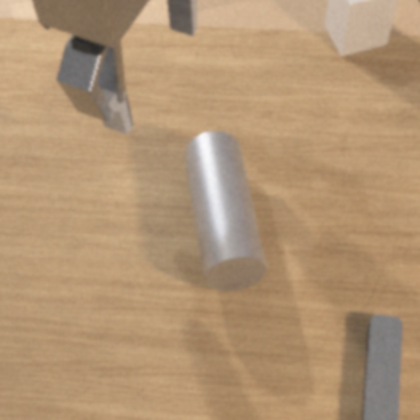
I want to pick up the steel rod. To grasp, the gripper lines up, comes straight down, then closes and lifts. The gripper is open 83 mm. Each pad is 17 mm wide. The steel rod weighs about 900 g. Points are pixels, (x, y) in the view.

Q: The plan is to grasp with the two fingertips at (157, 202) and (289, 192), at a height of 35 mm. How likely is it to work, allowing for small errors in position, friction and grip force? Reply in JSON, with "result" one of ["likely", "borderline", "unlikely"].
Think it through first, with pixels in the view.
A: Way in: clear.
The fingers overlap it by 3 mm from their tips.
They meet a corner or a slope.
That's too steep for friction to hold.
Answer: {"result": "unlikely"}
